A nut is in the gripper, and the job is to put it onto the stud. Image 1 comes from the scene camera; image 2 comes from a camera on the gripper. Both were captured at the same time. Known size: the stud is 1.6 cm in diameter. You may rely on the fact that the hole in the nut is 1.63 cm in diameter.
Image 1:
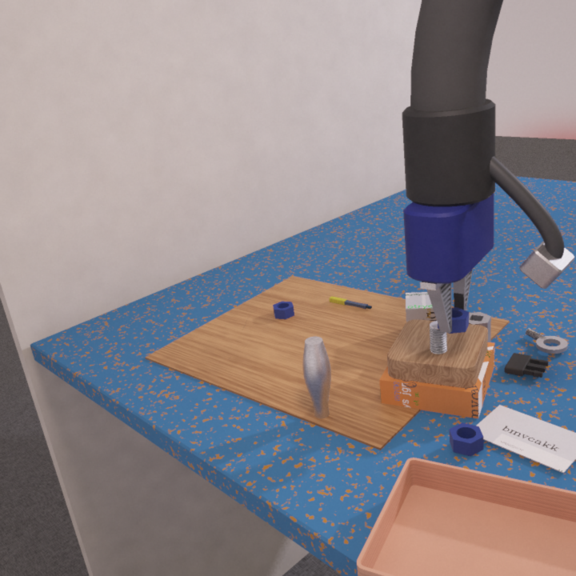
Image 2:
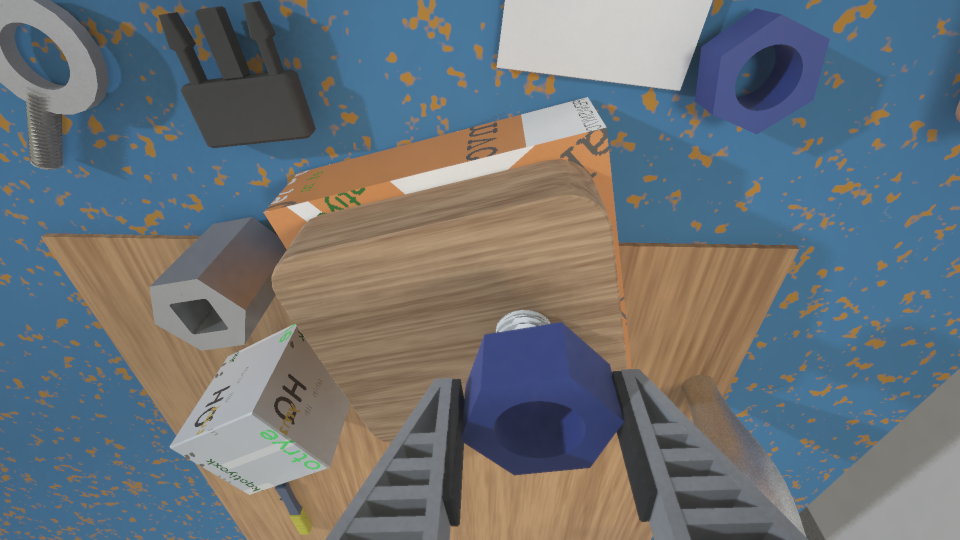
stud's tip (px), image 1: x=437, y=324
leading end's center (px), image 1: x=453, y=326
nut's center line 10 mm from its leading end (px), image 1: x=453, y=317
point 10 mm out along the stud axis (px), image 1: x=437, y=314
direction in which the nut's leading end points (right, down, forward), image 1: [0.07, 0.92, 0.39]
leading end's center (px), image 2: x=535, y=373
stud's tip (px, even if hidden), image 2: x=530, y=416
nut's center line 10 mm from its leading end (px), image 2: x=538, y=414
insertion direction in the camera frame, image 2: [0.03, -0.59, 0.81]
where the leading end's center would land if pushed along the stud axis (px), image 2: x=535, y=370
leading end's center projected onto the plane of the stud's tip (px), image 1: x=453, y=327
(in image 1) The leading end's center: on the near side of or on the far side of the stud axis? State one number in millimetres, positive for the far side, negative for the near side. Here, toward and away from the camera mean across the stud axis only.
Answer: -7.1
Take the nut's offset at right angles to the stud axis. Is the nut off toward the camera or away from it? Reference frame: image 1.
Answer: toward
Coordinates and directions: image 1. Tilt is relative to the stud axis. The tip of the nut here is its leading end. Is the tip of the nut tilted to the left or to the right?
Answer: The tip is tilted to the left.
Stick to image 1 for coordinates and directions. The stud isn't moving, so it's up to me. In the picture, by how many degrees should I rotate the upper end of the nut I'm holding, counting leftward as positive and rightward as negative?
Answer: 2°
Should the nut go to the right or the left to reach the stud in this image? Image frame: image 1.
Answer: The left
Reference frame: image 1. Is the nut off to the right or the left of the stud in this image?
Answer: The right
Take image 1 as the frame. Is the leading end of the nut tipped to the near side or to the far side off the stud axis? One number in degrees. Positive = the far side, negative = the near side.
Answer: -1
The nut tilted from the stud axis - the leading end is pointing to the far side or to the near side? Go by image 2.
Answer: far side
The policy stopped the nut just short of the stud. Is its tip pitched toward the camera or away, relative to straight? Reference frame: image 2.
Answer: Its tip is pitched away from the camera.
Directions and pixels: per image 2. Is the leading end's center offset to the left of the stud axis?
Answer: no
